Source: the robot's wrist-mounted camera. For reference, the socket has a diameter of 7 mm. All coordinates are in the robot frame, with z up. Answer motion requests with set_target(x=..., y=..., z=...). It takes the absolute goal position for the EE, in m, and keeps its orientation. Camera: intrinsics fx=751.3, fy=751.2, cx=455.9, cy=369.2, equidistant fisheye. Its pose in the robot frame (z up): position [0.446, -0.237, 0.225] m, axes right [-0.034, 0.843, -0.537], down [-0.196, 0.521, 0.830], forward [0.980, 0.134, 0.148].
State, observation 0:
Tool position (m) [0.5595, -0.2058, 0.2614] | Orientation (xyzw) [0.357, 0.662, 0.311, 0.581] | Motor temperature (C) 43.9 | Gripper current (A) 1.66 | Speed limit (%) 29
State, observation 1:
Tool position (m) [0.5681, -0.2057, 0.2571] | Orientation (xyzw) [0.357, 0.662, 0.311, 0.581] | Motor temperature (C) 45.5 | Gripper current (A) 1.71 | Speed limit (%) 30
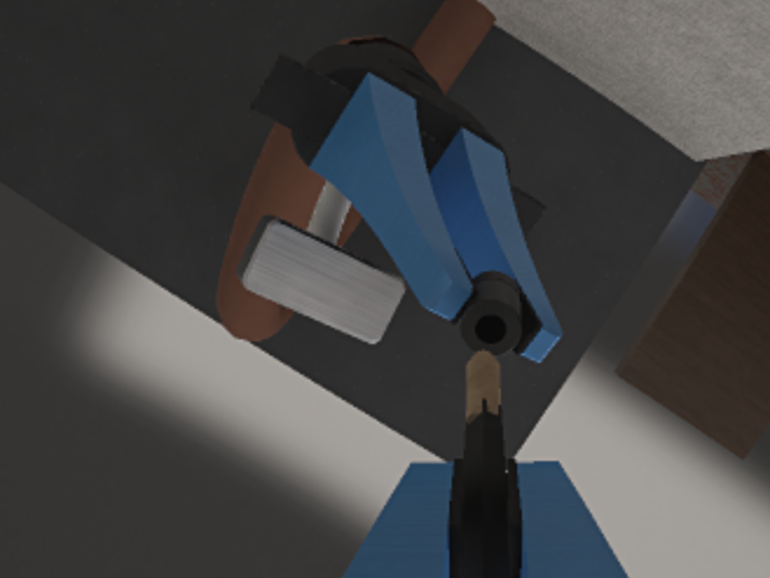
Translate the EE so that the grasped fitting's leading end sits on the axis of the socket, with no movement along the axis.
set_target(x=0.5679, y=-0.2049, z=0.2560)
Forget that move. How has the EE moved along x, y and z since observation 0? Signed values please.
[0.0086, 0.0001, -0.0043]
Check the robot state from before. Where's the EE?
[0.5681, -0.2057, 0.2571]
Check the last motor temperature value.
45.5 C
